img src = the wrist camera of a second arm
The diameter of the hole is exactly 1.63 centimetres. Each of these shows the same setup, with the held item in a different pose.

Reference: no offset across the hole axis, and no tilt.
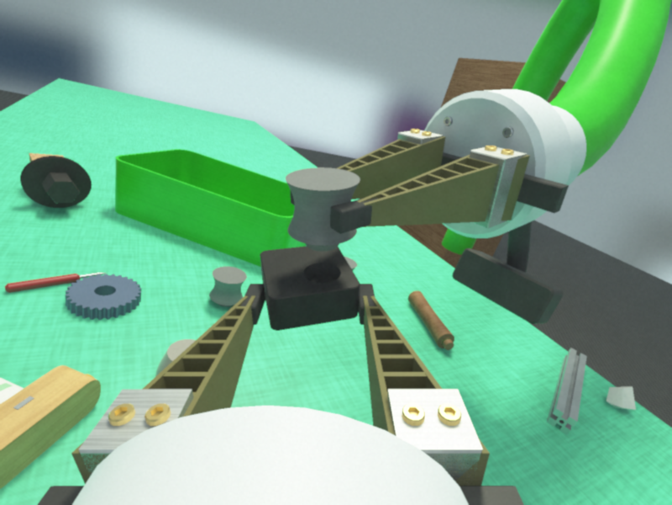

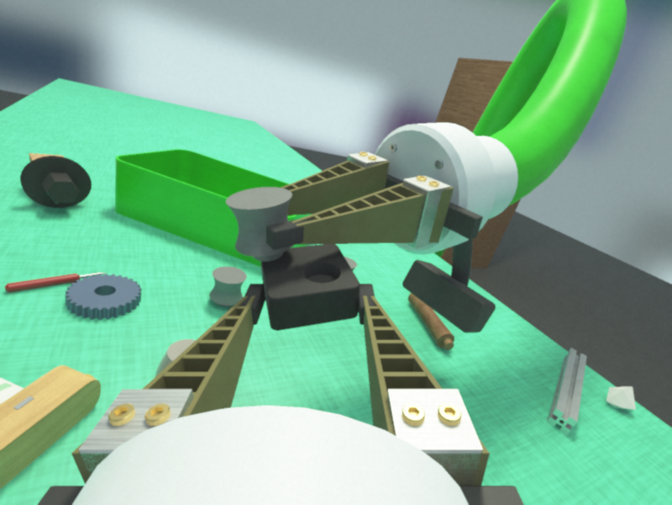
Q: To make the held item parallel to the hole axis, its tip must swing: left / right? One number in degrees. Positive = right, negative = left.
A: -4.0
